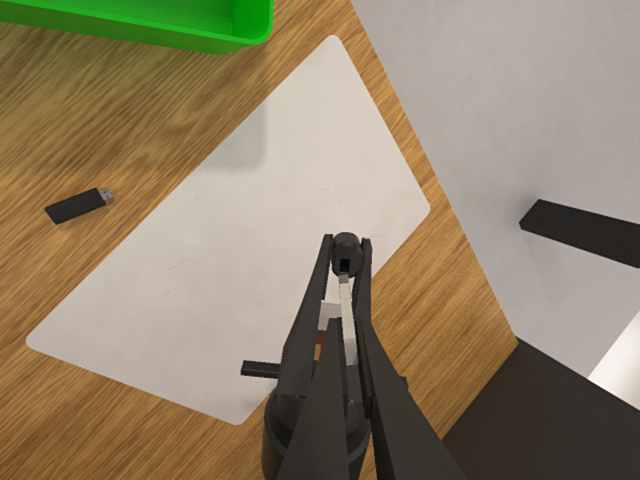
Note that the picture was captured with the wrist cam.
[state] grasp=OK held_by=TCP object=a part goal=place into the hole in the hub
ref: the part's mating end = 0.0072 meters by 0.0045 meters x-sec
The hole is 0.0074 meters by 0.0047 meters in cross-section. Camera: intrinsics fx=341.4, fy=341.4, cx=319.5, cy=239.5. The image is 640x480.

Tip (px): (343,281)
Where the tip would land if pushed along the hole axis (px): (342,265)
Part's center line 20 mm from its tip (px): (346,305)
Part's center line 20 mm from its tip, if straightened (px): (346,304)
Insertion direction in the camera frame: [0.01, -0.36, 0.93]
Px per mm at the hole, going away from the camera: 1.8
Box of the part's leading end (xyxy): [338, 273, 349, 288]
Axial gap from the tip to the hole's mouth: 16.7 mm
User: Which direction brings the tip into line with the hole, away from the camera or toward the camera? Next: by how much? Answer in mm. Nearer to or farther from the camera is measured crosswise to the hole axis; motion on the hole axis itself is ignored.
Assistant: 0.3 mm away
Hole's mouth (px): (344,266)
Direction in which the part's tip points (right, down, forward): [0.01, -0.38, 0.93]
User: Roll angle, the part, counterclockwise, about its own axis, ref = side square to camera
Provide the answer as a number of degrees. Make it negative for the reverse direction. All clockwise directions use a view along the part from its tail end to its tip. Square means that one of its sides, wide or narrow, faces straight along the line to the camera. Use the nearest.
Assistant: 0
